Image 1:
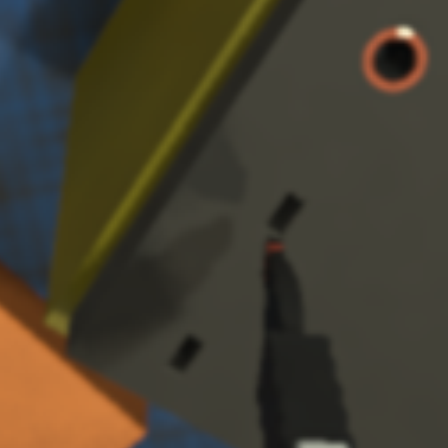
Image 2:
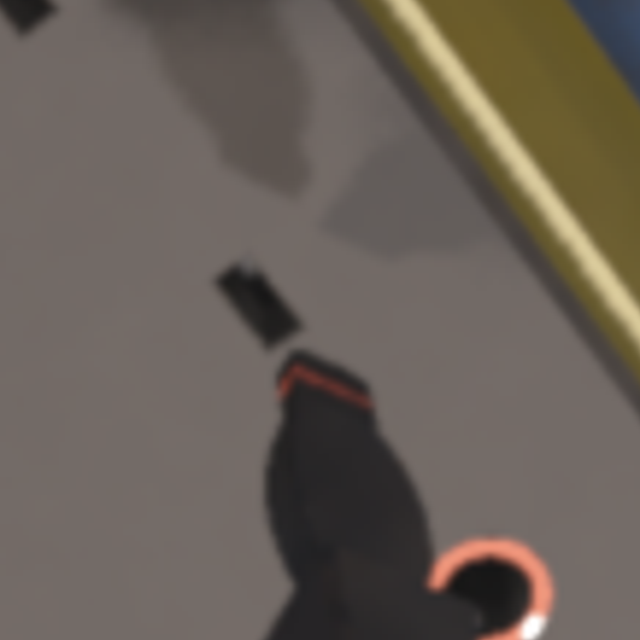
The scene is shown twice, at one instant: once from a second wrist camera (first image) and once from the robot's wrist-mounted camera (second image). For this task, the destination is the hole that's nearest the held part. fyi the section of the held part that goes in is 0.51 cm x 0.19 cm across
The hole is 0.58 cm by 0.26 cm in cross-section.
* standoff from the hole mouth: 15.8 mm
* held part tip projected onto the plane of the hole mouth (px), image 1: x=263, y=203
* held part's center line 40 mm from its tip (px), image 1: x=297, y=395
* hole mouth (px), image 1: x=285, y=214
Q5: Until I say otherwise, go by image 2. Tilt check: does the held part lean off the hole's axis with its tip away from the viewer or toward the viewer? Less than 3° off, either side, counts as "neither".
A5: neither
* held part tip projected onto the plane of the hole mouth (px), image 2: x=302, y=269
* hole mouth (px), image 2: x=258, y=303
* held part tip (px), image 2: x=320, y=366
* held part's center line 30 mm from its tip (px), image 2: x=362, y=597
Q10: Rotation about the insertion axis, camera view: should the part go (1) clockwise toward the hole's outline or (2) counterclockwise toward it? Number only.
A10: 1
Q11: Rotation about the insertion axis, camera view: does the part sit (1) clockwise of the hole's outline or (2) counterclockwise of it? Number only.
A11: 2
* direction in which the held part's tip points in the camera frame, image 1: [-0.01, -0.51, 0.86]
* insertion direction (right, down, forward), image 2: [0.00, -0.49, 0.87]
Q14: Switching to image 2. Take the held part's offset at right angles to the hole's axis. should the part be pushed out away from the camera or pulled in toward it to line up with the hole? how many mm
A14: pushed out away from the camera, 1.8 mm
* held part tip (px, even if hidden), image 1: x=270, y=249
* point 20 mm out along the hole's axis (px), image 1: x=295, y=274
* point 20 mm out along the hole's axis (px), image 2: x=278, y=431
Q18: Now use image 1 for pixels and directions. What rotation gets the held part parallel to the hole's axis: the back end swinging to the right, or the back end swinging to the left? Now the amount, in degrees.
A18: left, 1°
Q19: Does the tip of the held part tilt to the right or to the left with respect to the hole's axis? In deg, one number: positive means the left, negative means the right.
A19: +1
